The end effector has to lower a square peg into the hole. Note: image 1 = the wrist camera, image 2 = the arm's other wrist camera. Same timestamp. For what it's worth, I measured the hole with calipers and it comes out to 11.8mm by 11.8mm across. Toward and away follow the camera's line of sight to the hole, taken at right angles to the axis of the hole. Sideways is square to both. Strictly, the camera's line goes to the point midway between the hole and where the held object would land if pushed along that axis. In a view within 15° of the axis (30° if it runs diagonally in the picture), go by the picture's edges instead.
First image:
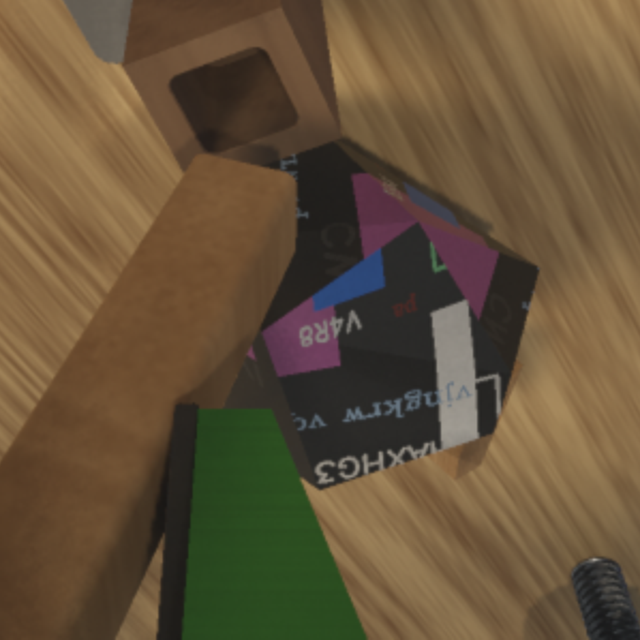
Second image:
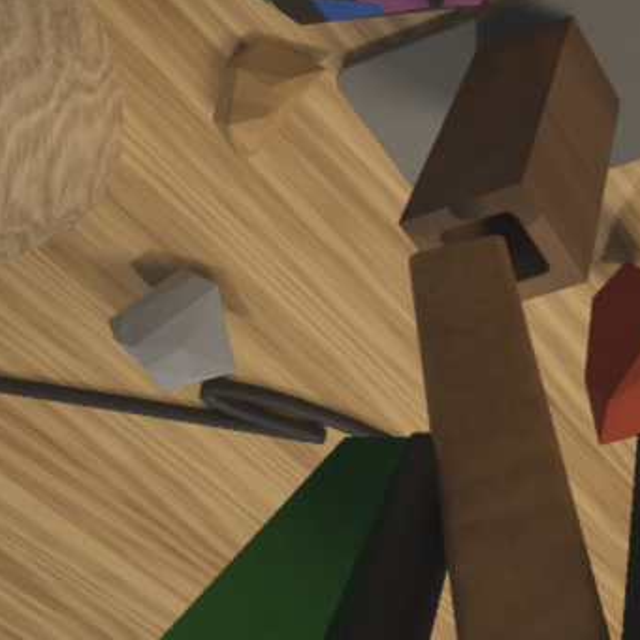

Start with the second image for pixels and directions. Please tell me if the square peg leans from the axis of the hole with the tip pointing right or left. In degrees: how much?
19° left
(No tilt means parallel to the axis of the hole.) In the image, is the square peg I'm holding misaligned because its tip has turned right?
No
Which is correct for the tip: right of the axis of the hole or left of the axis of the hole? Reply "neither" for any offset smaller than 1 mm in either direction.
Left
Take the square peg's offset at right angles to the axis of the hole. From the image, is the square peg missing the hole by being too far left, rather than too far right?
Yes
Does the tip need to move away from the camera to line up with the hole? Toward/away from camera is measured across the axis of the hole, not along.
Yes
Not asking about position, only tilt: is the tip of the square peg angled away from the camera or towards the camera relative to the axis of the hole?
Away
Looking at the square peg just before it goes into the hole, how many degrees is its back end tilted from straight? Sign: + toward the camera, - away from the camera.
+9°
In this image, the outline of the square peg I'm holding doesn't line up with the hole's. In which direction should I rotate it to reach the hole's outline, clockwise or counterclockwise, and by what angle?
Counterclockwise, 23°.
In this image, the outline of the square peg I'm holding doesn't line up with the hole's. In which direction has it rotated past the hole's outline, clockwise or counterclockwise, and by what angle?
Clockwise, 23°.
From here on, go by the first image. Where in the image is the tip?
(244, 205)
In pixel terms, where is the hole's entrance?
(234, 102)
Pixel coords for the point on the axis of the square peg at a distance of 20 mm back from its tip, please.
(169, 343)
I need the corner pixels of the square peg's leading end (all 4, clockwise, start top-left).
(192, 151), (297, 174), (295, 257), (196, 233)
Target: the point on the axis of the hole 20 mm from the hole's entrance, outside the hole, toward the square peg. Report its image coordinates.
(236, 220)
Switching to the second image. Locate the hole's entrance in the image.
(494, 253)
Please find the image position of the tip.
(462, 279)
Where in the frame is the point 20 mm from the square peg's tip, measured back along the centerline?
(486, 401)
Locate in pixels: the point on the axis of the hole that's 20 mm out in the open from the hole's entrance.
(458, 369)
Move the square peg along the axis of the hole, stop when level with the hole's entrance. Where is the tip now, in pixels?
(482, 221)
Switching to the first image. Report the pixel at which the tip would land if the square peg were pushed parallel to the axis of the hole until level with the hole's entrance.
(243, 143)
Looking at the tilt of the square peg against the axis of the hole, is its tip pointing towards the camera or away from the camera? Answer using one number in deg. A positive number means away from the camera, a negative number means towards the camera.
-1
